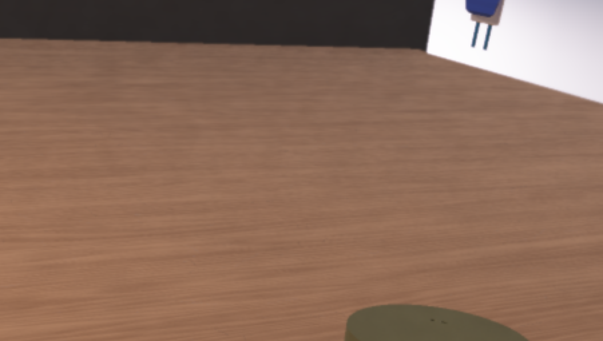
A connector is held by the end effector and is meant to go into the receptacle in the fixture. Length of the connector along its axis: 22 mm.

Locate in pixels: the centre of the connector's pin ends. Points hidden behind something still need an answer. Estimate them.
x=478, y=48
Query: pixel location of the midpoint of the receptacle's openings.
x=438, y=320
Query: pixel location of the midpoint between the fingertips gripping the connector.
x=480, y=15
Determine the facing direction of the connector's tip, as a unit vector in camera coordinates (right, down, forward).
[-0.19, 0.95, 0.24]
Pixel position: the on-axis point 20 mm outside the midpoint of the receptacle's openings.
x=449, y=258
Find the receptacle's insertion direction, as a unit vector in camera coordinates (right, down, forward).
[-0.13, 0.95, 0.29]
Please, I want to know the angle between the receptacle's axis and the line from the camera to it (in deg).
72
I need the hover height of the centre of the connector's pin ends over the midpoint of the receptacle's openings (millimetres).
83
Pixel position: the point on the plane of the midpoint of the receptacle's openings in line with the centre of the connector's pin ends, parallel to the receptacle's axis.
x=432, y=321
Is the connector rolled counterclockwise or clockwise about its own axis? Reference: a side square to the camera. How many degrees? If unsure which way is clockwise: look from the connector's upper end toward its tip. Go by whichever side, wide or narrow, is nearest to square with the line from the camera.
Can't tell exactly from this view: probably between 14° clockwise and 22° counterclockwise. A closer look or another angle would help.
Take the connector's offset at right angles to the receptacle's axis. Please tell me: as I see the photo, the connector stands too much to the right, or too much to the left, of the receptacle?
Too much to the left
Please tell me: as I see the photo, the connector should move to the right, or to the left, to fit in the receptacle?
To the right
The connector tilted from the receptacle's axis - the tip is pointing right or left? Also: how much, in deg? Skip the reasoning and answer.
3° left
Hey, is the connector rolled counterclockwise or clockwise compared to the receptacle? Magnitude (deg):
Can't tell exactly from this view: somewhere between 20° clockwise and 17° counterclockwise. A closer look or another angle would help.
